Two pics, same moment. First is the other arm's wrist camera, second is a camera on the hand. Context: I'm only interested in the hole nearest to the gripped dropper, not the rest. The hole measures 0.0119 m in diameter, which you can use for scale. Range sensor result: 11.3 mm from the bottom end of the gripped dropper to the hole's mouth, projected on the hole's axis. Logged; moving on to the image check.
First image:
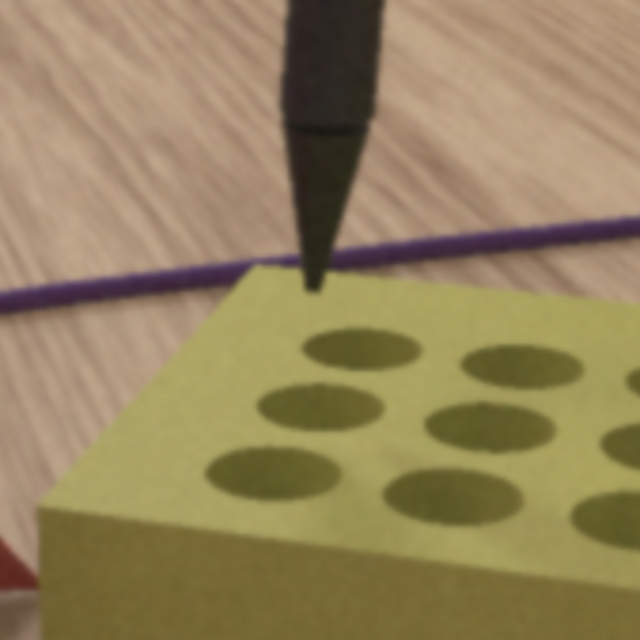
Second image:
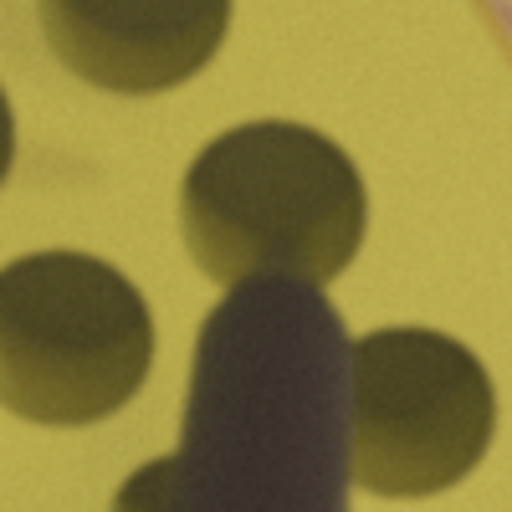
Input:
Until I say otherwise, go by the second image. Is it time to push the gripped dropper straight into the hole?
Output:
Yes. It's lined up and straight, so guide it straight in.
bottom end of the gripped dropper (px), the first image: (312, 291)
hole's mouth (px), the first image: (320, 407)
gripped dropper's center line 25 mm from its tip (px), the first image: (335, 11)
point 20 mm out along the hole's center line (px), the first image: (327, 196)
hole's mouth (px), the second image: (272, 211)
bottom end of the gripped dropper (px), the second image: (283, 253)
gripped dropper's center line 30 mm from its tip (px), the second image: (263, 456)
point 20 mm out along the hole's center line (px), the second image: (272, 313)
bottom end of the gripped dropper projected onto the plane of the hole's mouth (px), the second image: (283, 199)
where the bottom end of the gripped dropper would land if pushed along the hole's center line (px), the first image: (309, 407)
